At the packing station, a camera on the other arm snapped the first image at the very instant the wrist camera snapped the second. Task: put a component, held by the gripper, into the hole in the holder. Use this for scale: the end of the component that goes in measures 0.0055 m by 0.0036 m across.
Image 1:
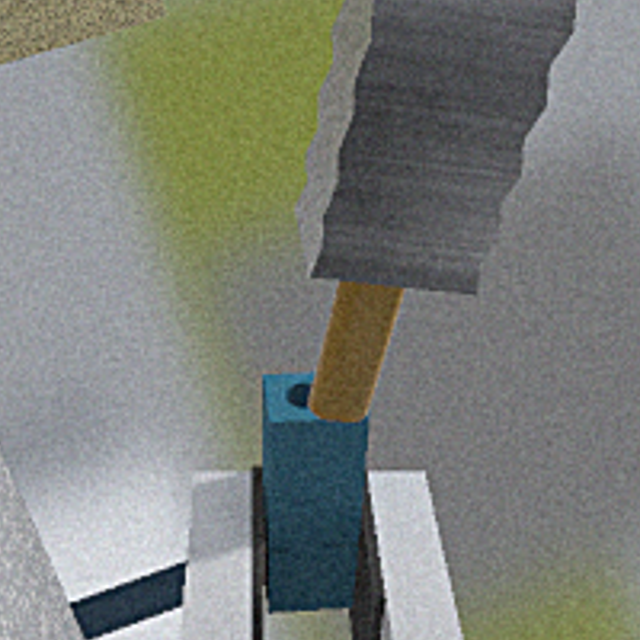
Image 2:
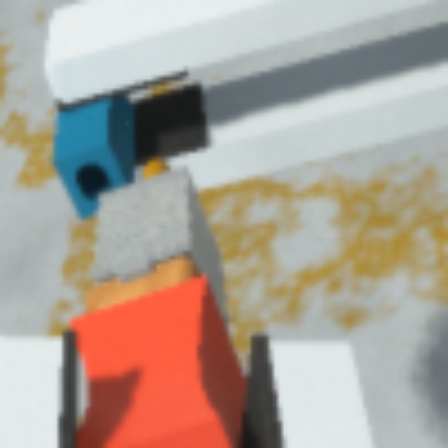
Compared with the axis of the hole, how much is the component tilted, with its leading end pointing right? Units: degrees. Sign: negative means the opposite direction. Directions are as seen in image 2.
1
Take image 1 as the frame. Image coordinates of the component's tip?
(337, 409)
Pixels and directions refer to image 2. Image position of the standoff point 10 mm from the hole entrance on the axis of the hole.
(92, 222)
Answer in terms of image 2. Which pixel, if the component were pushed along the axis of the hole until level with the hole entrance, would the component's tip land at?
(159, 156)
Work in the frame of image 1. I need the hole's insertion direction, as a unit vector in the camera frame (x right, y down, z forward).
[0.00, 0.83, 0.56]
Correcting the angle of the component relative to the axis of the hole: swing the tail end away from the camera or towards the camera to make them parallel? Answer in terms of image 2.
away
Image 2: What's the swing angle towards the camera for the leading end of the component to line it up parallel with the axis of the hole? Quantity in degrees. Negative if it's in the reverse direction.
9
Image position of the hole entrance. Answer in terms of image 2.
(94, 182)
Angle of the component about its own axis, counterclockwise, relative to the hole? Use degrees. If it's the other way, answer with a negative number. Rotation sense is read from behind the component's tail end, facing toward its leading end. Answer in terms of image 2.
-1
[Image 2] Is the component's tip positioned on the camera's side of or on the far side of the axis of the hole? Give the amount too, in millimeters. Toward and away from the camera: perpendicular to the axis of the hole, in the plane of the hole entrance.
camera's side, 4.1 mm
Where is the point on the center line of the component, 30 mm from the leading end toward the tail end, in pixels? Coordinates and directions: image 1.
(426, 89)
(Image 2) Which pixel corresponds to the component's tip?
(160, 178)
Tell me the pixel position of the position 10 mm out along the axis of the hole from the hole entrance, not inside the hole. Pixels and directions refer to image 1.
(318, 312)
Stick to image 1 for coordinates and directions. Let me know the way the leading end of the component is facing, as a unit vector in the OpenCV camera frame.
[-0.16, 0.80, 0.58]
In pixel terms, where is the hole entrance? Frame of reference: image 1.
(314, 395)
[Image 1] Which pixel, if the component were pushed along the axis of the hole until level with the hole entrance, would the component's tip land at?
(334, 456)
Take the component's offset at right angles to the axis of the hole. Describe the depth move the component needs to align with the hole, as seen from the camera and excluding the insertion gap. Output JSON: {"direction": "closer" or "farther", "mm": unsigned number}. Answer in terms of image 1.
{"direction": "farther", "mm": 9.5}
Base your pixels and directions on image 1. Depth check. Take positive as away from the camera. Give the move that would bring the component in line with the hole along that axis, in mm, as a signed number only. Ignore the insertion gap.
+9.5
